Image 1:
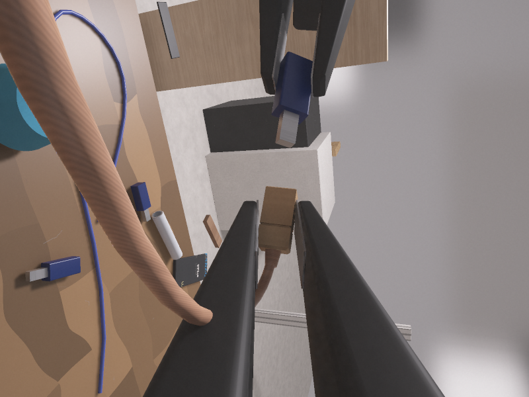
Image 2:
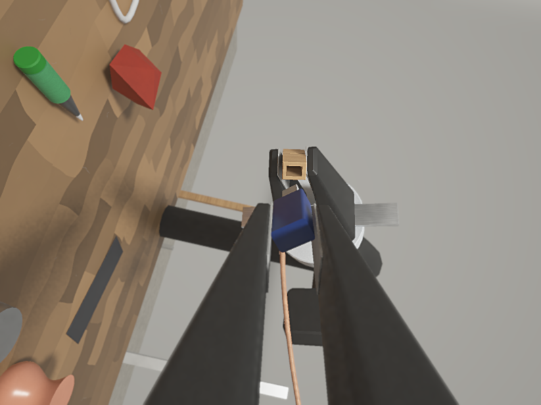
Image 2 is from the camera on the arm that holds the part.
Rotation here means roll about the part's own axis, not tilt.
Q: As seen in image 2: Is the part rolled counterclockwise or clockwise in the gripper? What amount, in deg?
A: Counterclockwise, 29°

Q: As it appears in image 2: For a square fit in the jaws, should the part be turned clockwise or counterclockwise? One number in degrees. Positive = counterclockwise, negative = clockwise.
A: -29

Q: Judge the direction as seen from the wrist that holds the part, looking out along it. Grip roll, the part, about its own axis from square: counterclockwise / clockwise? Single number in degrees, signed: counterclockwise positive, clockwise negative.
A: 29
